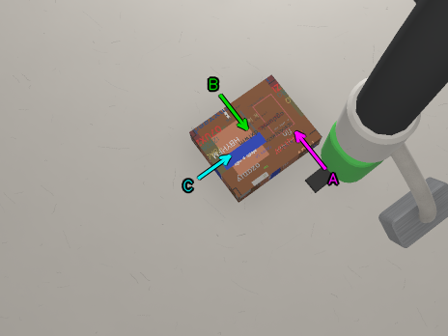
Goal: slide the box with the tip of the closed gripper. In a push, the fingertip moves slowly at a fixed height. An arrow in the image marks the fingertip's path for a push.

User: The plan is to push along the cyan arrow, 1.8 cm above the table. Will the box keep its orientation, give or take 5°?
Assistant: Yes
